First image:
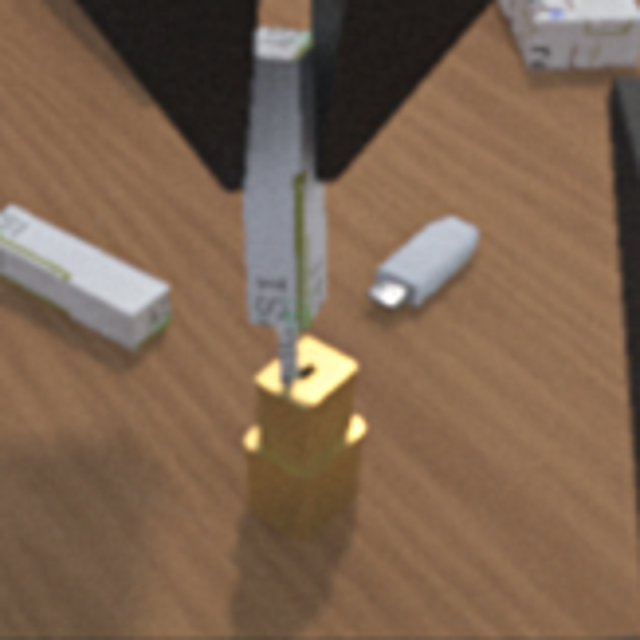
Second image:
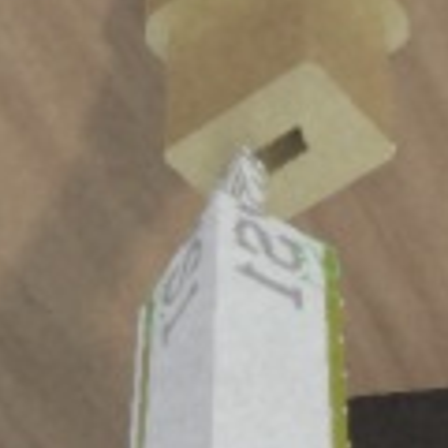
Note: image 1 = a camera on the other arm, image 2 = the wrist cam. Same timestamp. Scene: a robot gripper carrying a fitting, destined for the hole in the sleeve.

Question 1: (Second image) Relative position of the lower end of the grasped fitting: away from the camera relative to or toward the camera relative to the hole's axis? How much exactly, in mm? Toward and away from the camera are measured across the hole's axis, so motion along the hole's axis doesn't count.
away, 1.7 mm
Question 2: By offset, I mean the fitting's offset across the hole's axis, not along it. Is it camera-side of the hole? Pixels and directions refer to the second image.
No.
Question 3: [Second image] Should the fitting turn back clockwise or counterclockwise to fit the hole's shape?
clockwise
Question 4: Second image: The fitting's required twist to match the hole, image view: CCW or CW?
CW
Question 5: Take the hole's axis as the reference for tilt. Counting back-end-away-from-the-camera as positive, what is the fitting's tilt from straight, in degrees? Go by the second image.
-9 degrees
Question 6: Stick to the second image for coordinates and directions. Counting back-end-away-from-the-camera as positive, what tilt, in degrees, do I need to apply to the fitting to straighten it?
9 degrees
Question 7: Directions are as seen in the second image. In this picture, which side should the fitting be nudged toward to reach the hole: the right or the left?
It should be nudged toward the right.
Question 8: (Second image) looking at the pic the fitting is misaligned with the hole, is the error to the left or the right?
to the left
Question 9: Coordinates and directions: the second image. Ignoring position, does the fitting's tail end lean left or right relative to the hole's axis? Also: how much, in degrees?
0°
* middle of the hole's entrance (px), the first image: (306, 372)
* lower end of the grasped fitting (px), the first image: (290, 378)
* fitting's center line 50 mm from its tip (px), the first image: (282, 130)
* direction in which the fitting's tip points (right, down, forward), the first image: [0.04, 0.90, 0.44]
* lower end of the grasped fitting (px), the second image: (238, 175)
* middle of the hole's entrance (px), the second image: (279, 154)
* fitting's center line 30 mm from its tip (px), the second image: (236, 403)
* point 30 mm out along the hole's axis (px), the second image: (285, 430)
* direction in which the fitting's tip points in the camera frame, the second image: [0.01, -0.73, 0.69]
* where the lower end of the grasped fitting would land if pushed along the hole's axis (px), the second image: (238, 170)
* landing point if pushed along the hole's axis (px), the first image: (290, 380)
